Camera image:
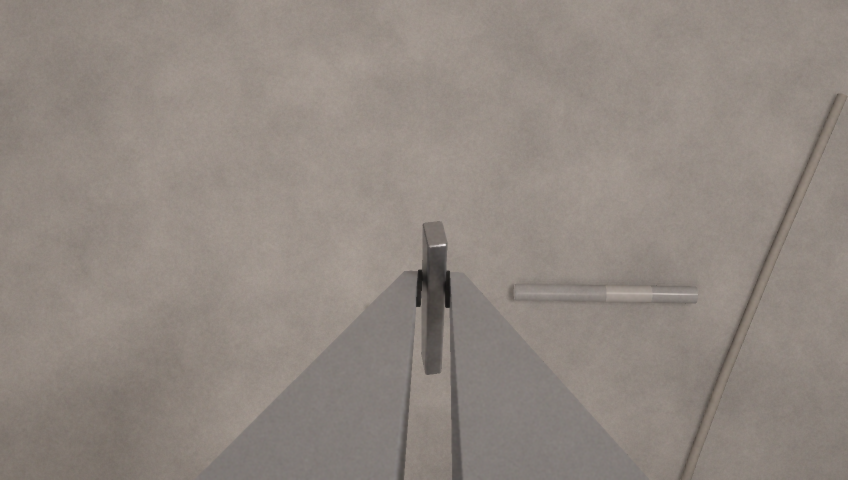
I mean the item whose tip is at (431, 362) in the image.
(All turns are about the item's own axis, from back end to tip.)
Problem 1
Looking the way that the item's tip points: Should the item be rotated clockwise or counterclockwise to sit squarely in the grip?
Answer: Clockwise

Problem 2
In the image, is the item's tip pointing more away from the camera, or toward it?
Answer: Away

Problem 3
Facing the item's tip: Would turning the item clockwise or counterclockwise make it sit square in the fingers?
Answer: Counterclockwise

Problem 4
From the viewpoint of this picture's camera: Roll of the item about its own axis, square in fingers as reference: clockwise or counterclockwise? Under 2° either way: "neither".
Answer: Counterclockwise

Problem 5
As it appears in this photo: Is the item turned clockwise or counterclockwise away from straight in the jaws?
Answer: Counterclockwise
